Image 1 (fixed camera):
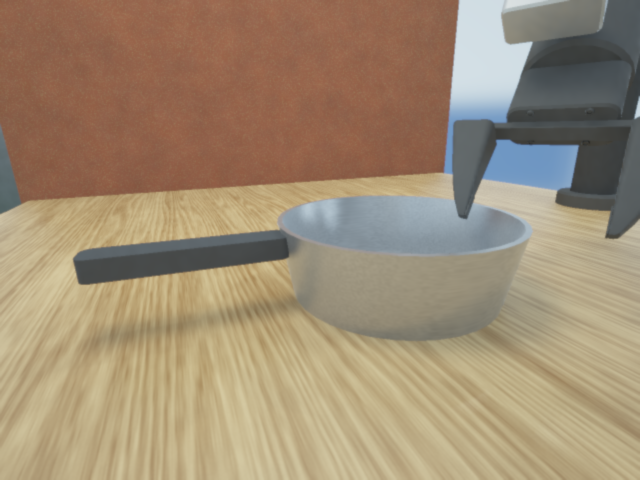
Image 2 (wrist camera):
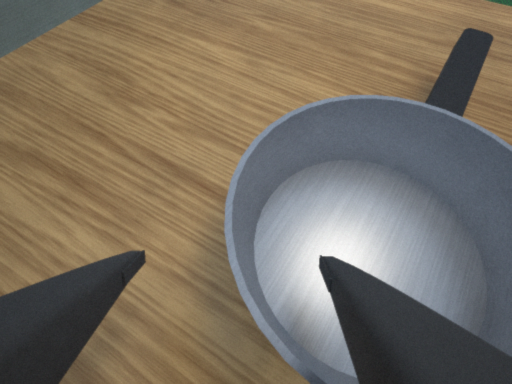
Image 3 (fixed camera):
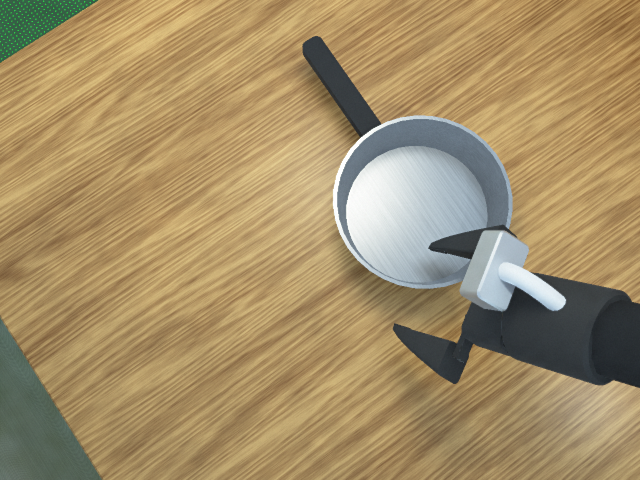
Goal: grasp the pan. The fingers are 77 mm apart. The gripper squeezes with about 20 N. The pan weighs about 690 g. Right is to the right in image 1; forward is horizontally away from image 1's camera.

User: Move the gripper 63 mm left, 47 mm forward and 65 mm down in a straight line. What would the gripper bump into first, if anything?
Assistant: The pan
